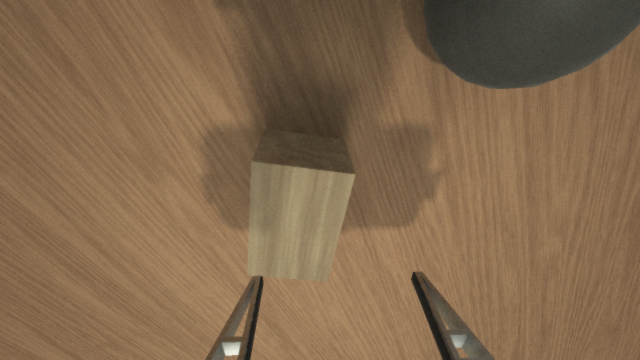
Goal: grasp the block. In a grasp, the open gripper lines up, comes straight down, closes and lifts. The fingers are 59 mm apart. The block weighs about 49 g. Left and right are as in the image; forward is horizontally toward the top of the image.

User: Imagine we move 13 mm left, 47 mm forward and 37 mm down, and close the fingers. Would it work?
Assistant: No
